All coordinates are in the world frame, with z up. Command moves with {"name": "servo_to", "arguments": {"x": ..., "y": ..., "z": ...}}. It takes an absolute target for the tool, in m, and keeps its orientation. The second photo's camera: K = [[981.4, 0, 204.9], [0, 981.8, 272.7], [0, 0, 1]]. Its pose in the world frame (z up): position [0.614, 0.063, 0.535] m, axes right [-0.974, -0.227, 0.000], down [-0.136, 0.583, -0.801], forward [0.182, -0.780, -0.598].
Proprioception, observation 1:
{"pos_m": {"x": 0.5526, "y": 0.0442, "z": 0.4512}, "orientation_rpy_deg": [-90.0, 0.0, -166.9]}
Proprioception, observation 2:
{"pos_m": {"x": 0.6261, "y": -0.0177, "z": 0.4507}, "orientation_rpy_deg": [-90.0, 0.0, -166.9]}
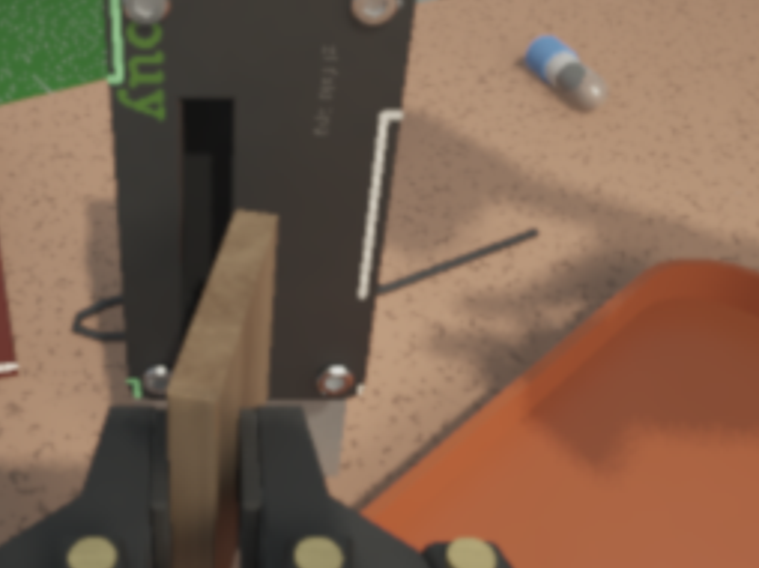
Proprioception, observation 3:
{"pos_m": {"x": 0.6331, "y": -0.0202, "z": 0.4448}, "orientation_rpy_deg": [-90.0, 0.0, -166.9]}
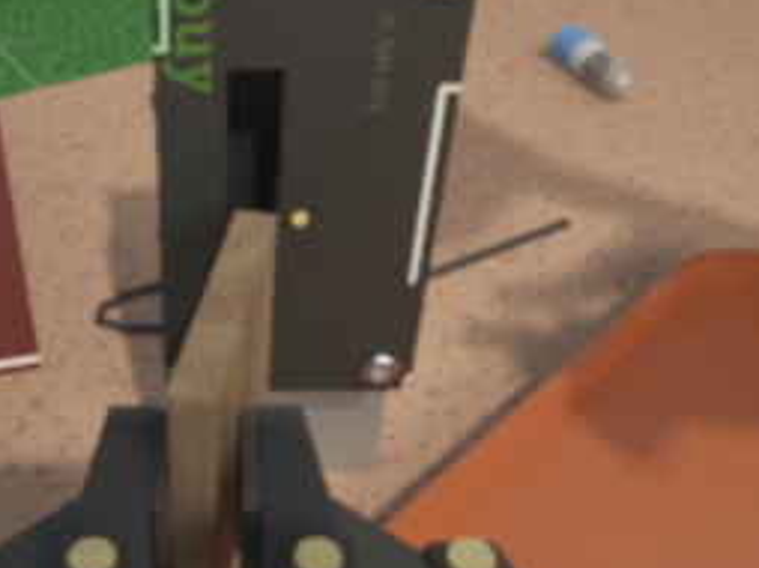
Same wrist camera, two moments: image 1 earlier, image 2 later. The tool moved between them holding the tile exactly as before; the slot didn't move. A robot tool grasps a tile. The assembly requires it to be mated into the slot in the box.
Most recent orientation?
[-90.0, 0.0, -166.9]

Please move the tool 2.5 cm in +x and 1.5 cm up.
{"name": "servo_to", "arguments": {"x": 0.6581, "y": -0.0202, "z": 0.4598}}
